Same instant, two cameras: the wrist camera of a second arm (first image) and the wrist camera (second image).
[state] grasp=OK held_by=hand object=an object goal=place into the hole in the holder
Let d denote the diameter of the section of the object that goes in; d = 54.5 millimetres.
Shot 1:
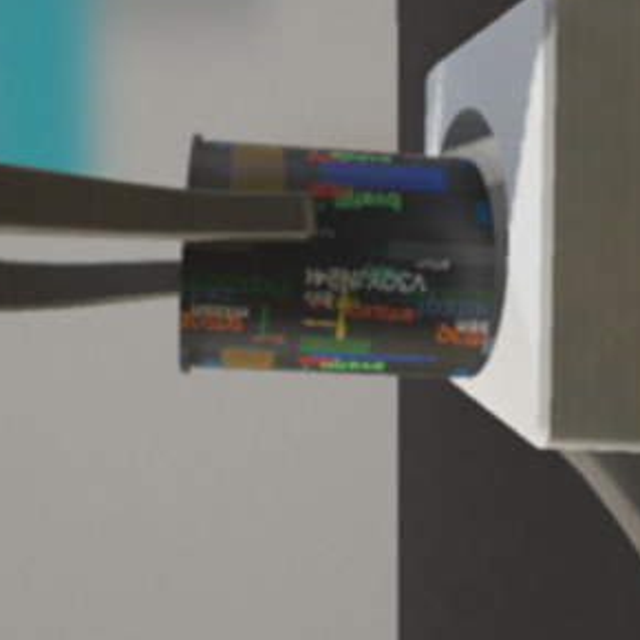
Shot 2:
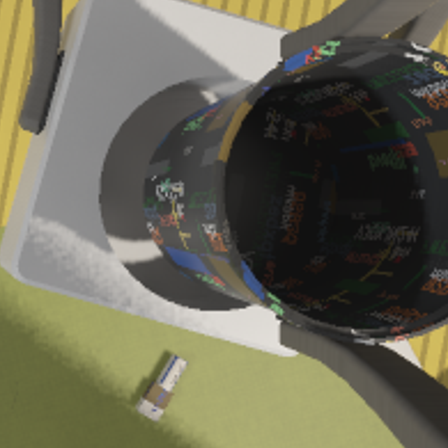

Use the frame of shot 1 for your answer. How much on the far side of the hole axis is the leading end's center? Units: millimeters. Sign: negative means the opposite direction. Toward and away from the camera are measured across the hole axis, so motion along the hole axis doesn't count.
-0.5
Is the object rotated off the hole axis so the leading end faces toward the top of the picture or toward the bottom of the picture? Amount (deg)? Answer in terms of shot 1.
down, 2°
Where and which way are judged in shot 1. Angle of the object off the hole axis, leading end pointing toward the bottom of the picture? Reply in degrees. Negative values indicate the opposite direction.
2
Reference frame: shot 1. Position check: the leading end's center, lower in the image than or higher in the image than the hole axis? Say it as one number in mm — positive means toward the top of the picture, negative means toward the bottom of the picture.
-6.2
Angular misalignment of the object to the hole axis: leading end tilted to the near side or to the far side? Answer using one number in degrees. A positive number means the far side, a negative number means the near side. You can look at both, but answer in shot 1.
1
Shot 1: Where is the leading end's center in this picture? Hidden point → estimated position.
(457, 267)
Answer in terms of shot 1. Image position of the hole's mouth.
(461, 242)
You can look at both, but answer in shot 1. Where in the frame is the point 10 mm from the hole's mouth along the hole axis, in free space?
(420, 241)
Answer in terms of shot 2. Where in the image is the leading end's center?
(240, 197)
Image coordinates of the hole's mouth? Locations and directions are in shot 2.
(216, 194)
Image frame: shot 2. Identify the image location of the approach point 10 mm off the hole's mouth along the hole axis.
(231, 193)
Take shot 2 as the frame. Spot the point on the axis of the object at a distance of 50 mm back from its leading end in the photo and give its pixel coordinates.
(327, 192)
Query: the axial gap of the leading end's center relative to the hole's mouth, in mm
1.3 mm
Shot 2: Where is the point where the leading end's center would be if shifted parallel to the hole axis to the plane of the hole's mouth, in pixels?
(238, 197)
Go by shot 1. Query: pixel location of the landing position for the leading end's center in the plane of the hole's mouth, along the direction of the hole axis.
(462, 267)
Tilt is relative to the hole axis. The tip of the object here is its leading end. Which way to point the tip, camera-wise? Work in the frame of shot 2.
Toward the camera.
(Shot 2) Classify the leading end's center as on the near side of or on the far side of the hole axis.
far side
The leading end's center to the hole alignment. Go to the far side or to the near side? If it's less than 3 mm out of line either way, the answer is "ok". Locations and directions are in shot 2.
near side
